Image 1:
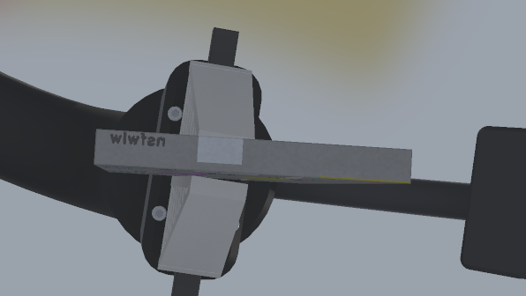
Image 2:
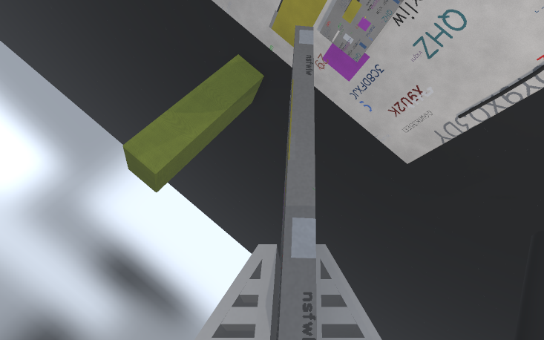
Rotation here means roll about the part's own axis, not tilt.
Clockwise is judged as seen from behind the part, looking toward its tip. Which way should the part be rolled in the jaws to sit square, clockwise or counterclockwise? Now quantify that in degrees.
5 deg counterclockwise

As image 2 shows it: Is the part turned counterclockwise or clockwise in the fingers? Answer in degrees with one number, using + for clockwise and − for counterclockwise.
5

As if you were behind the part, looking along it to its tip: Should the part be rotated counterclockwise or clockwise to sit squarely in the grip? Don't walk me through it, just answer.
counterclockwise
